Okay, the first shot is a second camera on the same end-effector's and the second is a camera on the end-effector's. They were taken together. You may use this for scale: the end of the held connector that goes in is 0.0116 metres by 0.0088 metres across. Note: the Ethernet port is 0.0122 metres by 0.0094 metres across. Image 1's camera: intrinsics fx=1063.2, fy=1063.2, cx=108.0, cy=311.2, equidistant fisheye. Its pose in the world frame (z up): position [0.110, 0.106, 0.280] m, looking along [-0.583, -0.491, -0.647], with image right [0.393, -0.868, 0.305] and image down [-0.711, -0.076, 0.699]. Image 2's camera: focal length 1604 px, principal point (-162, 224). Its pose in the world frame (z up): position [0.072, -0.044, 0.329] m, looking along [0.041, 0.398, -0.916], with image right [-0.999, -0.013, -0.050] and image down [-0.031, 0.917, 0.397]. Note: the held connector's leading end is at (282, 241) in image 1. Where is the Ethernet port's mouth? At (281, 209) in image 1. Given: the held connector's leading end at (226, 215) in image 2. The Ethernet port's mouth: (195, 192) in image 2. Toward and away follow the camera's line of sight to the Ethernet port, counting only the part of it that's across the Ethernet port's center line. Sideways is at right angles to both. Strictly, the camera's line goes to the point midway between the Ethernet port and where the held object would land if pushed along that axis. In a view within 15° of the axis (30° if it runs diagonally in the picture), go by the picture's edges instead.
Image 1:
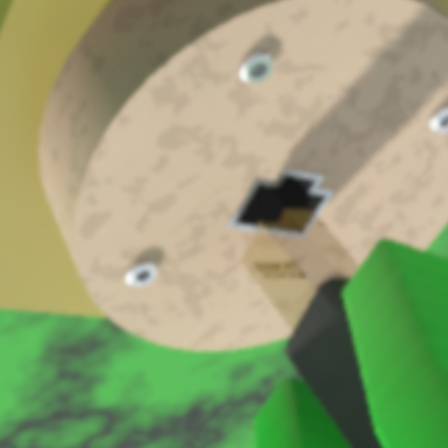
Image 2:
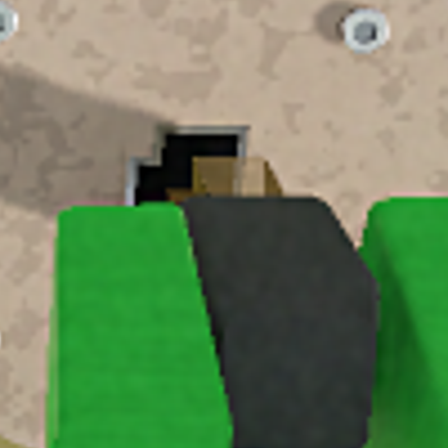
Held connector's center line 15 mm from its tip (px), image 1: (339, 314)
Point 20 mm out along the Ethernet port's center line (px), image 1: (345, 310)
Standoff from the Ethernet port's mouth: 4 mm
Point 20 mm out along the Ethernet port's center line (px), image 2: (230, 281)
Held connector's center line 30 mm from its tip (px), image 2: (276, 337)
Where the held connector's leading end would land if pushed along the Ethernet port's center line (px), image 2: (219, 198)
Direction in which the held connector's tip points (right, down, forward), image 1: [-0.39, -0.67, 0.63]
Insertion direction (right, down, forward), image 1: [-0.31, -0.70, 0.65]
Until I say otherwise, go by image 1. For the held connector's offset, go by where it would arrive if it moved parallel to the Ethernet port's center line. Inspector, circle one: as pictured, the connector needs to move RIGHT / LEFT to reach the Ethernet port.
Right
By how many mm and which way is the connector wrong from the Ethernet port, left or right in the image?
2 mm left
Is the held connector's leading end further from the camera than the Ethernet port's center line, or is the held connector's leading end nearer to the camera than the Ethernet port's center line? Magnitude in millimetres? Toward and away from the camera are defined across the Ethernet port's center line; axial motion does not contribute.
Further, 1 mm
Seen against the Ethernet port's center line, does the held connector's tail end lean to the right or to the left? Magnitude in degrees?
Right, 5.1°
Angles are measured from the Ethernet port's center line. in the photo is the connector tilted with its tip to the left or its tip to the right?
left
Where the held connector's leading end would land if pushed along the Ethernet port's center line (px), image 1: (270, 221)
